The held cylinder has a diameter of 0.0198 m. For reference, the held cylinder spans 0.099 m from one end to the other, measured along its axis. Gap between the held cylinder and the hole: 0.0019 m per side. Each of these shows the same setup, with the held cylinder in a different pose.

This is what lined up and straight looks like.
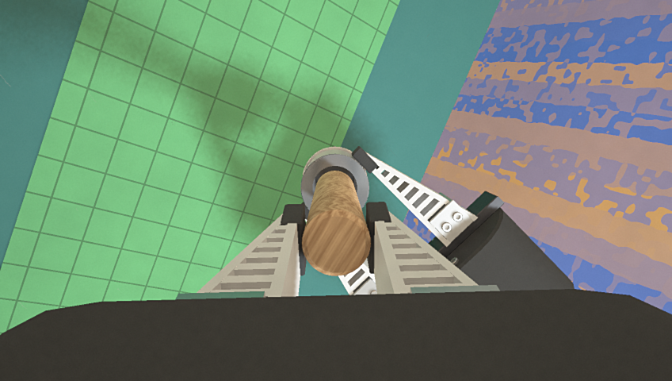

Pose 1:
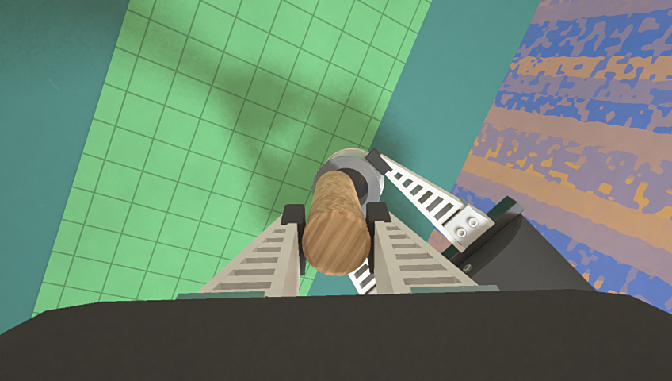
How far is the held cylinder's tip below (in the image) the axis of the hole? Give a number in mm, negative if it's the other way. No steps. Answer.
-1.0
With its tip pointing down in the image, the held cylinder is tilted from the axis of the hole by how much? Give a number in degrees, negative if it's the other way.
0.3
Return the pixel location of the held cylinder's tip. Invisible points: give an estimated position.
(334, 189)
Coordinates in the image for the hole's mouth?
(346, 190)
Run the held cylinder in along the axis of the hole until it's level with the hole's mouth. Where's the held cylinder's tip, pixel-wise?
(336, 188)
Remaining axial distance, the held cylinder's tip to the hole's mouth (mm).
Hard to tell when looking along the axis: probably 0 to 23 mm. A side view would help.

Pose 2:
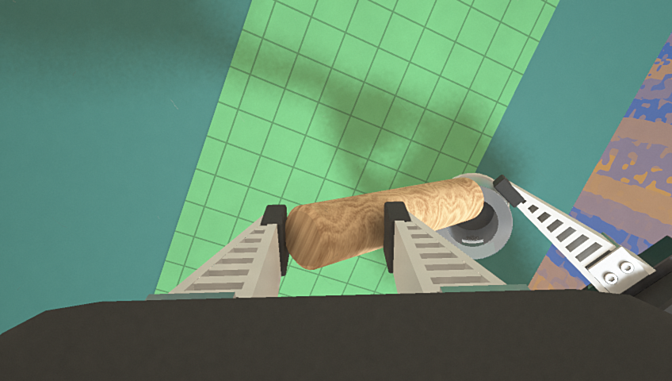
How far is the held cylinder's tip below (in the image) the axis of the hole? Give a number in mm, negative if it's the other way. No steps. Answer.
-12.4
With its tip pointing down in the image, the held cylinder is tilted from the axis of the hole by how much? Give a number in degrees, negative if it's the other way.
0.2
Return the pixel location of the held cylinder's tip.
(464, 198)
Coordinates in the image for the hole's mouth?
(471, 222)
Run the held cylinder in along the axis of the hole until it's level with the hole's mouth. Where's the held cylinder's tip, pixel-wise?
(464, 196)
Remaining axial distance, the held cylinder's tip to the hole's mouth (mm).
Hard to tell when looking along the axis: probably 1 to 23 mm. A side view would help.
